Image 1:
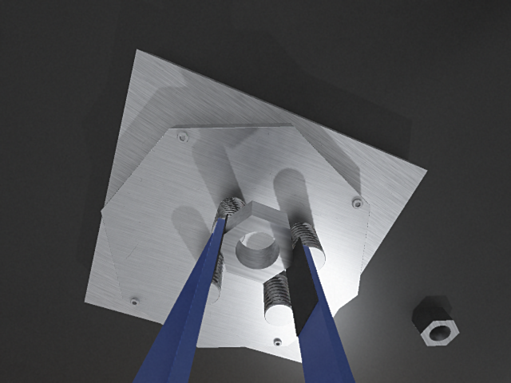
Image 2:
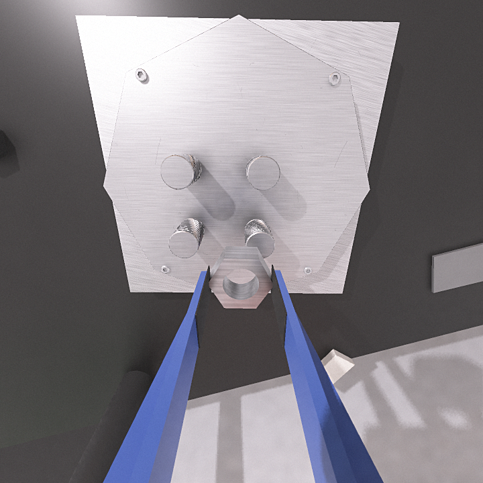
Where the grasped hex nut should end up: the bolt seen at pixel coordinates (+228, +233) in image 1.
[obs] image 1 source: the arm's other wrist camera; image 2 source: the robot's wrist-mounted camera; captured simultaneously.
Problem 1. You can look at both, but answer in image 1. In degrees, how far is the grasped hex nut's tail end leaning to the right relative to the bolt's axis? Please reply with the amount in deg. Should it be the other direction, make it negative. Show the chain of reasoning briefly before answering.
Leading end at x=257, y=232
10 mm back along its center line: x=257, y=243
If it were straight, that would be at x=257, y=243
The difference has a component of 0.0 px to the left
At about 2.07 px/mm, that's 0.0 / 2.07 = 0.0 mm
Its tail end leans asin(0.0 / 10) = 0° that way
=> 0
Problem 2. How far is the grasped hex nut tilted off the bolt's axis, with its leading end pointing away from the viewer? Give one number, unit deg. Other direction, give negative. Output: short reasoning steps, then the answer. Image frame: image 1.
Leading end at x=257, y=232
10 mm back along its center line: x=257, y=243
If it were straight, that would be at x=257, y=243
The difference has a component of 0.0 px away from the viewer
At about 1.8 px/mm, that's 0.0 / 1.8 = 0.0 mm
Its tail end leans asin(0.0 / 10) = 0° that way
=> 0
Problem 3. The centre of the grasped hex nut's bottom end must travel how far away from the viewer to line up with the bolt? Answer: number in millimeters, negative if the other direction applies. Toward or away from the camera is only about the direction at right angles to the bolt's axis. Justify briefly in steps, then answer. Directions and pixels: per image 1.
Image 1: leading end at x=257, y=232, bolt at x=228, y=233
Image 2: leading end at x=240, y=269, bolt at x=260, y=246
Let g be the gap along the axis, d the offset away from image 1's camera, and s the offset to the right in image 1
s ≈ 15.3 mm
In image 1 it looks -2.8 mm out along the axis: 0.5 g + 0.86 d - 0.08 s = -2.8
In image 2 it looks 12.0 mm out along the axis: 0.4 g - 0.92 d + 0.03 s = 12.0
Solving: g = 10.5 mm, d = -8.0 mm
=> 8.0
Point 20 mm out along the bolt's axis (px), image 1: x=224, y=253
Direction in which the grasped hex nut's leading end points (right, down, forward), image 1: [-0.01, -0.37, 0.93]
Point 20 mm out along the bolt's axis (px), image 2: x=263, y=259
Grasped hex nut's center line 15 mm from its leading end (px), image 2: x=240, y=282
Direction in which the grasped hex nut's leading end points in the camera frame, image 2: [-0.01, -0.37, 0.93]
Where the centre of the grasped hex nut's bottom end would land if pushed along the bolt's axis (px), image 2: x=240, y=262
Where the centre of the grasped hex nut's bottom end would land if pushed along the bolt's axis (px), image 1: x=257, y=223
